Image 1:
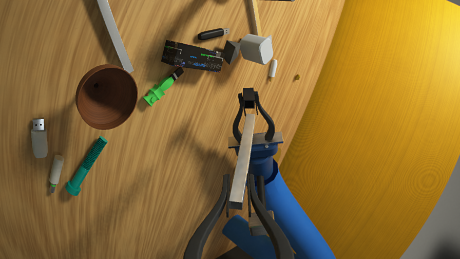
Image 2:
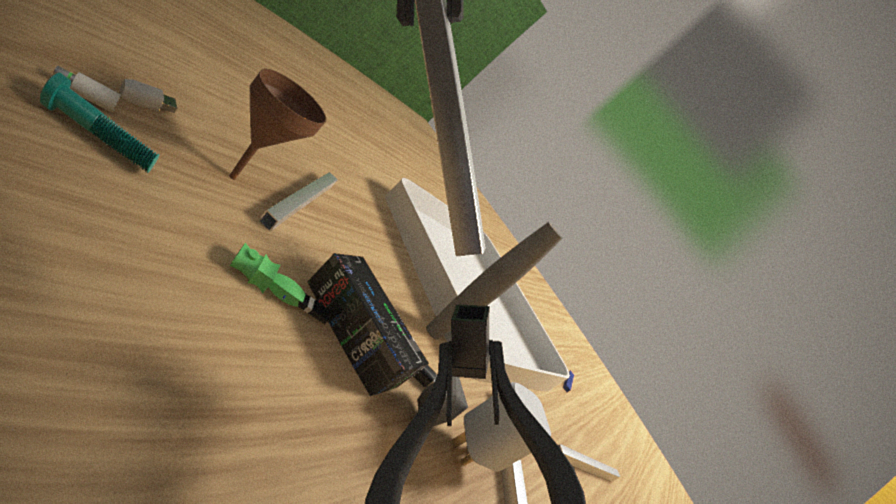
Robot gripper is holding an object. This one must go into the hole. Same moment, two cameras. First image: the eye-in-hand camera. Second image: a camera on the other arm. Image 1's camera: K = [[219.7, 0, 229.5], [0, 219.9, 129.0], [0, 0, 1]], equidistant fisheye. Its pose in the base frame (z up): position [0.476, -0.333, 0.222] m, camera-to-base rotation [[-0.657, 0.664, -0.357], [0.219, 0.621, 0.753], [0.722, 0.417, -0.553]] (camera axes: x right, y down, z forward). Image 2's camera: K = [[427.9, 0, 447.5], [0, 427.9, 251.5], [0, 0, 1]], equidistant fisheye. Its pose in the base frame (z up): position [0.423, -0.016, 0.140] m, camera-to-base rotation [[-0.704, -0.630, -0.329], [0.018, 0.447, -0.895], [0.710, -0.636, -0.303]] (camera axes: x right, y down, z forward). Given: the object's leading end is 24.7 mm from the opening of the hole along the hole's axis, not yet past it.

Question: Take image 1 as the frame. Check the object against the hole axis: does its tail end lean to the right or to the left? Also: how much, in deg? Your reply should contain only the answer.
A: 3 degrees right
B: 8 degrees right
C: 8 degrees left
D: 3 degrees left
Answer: C
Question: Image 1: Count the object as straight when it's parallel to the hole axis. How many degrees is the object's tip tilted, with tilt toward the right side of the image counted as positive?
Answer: 8°
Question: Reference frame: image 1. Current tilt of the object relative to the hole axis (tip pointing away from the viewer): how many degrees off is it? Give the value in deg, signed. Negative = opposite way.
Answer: 8
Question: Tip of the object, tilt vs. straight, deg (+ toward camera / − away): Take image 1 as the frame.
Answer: -8°
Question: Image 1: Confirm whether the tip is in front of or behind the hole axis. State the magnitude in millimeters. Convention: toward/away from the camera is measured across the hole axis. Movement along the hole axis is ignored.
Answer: 0.1 mm behind
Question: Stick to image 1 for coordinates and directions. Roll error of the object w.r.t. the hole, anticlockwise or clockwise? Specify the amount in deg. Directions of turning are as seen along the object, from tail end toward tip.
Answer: 0 degrees
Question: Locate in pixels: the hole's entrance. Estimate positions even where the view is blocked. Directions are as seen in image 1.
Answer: (249, 104)
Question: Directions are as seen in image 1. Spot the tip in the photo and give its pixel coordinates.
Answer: (250, 117)
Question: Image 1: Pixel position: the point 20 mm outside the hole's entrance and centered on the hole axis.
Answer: (250, 114)
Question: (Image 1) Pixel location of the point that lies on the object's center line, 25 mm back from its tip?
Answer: (248, 131)
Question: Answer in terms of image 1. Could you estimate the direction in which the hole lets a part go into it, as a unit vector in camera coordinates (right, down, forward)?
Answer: [0.01, -0.68, 0.73]
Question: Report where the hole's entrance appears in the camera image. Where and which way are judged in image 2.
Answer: (470, 312)
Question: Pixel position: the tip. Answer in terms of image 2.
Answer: (470, 252)
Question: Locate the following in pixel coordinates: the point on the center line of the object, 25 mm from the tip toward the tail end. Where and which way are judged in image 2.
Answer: (460, 183)
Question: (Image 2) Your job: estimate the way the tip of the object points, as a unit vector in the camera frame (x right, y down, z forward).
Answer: [0.15, 0.97, 0.19]
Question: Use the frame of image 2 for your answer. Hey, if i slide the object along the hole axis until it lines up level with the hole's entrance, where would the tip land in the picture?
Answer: (471, 312)
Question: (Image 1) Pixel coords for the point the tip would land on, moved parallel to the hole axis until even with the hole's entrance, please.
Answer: (249, 104)
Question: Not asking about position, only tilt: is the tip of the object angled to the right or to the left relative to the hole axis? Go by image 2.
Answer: Right
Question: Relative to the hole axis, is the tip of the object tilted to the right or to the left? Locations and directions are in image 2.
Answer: Right
